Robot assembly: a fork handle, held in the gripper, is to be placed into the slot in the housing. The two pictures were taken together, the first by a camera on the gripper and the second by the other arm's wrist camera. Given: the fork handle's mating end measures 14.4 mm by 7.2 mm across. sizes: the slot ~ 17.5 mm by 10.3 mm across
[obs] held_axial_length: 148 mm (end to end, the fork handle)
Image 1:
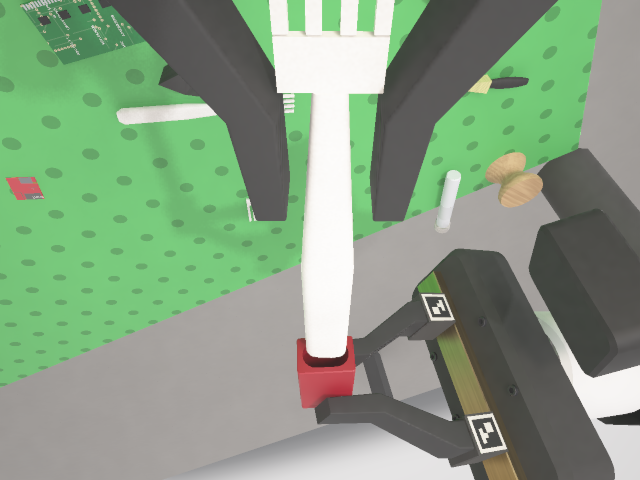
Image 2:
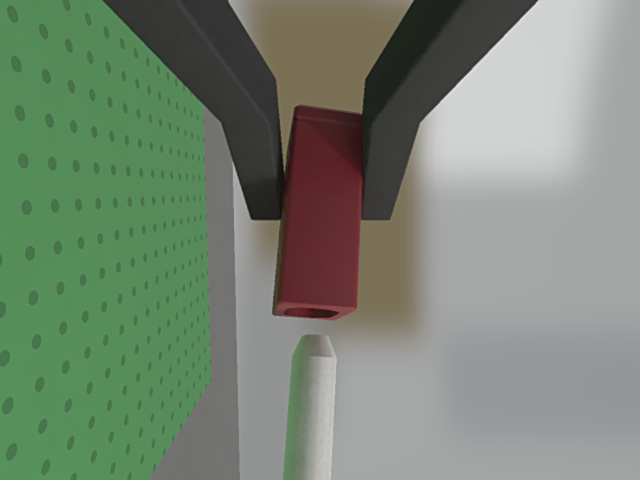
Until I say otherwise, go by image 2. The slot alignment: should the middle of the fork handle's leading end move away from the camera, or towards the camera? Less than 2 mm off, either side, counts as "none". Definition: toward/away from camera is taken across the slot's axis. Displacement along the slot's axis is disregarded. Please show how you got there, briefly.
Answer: Image 2: leading end at [314, 336], slot at [310, 313]
Image 1: leading end at [326, 352], slot at [325, 354]
Let g be the gap along the axis, d the offset away from image 2's camera, and s the offset to the right in image 2
s ≈ 1.2 mm
In image 2 it looks 4.3 mm out along the axis: 0.99 g + 0.11 d = 4.3
In image 1 it looks 0.2 mm across the axis (right is positive): -0.98 d + 0.18 s = 0.2
Solving: g = 4.3 mm, d = 0.0 mm
Final answer: none

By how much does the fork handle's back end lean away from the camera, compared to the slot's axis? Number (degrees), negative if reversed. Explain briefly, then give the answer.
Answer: If it were straight, the fork handle would be seen about 86° from end-on
It's seen about 86° from end-on
Its back end leans 86 - 86 = 0°
Final answer: 0

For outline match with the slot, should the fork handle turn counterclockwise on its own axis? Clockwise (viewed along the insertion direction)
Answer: yes

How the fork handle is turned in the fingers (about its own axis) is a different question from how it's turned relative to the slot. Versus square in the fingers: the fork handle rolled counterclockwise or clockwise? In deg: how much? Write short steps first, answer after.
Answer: Across its leading end, its midline runs from [303, 335] to [325, 336]
Square in the fingers, that would run from [303, 335] to [325, 336]
So it's rolled about 0°
Final answer: 0 degrees
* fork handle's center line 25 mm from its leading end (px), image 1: [326, 319]
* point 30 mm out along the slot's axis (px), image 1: [325, 315]
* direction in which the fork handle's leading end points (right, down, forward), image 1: [0.00, 0.62, 0.78]
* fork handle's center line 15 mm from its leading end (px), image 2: [309, 417]
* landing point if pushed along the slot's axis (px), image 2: [316, 313]
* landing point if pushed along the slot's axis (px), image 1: [326, 357]

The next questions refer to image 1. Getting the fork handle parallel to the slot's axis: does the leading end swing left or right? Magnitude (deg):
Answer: 0 degrees
